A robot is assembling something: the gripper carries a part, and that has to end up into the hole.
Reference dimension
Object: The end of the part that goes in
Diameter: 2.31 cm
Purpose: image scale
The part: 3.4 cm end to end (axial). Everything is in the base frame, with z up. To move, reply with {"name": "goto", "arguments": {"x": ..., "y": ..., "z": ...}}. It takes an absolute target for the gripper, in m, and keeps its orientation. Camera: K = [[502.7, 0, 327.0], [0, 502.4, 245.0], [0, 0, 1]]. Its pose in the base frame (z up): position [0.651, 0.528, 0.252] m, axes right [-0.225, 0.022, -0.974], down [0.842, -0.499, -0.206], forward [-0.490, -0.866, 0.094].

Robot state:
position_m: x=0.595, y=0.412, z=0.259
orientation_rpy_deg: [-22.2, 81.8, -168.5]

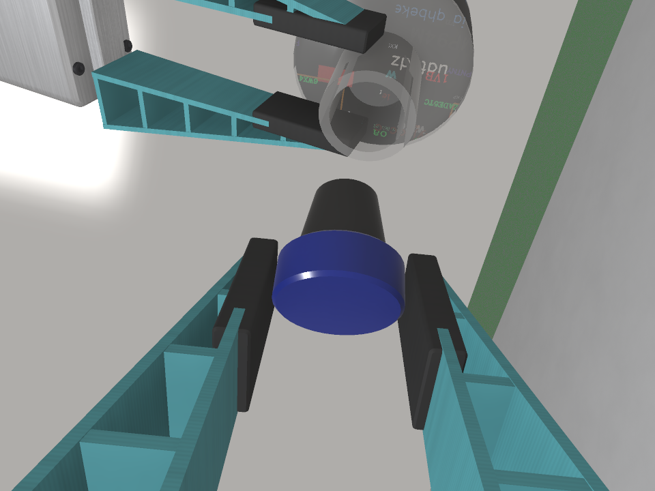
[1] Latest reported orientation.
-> [-22.2, 81.8, -168.5]
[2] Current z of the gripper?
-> 0.259 m
